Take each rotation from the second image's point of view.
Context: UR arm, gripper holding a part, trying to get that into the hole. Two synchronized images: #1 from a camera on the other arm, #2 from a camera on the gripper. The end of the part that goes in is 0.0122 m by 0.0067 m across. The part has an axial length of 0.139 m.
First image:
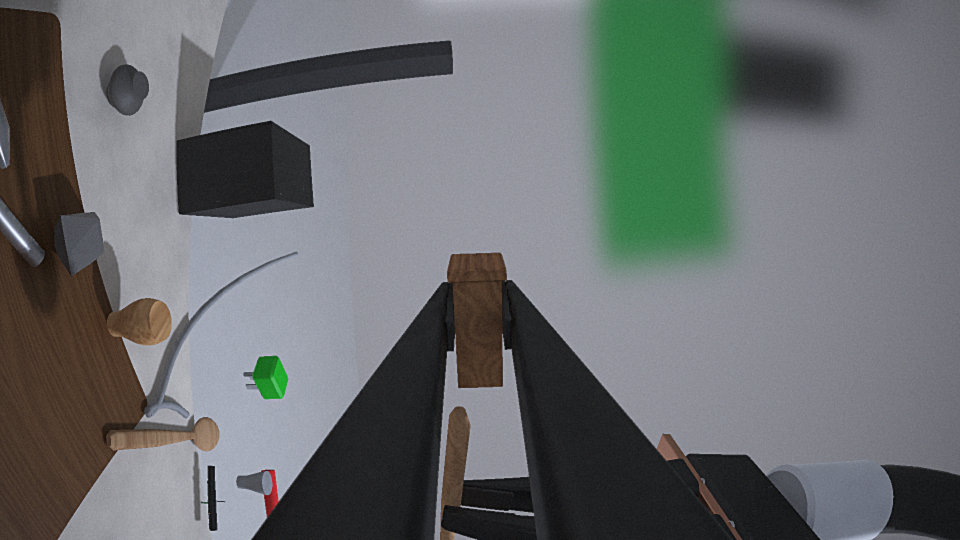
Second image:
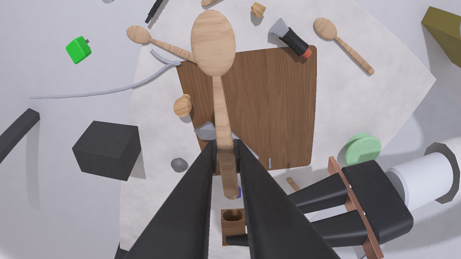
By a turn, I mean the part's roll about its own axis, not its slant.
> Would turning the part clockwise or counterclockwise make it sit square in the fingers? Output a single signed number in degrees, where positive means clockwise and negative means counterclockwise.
-13.7
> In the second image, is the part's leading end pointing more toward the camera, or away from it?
Away
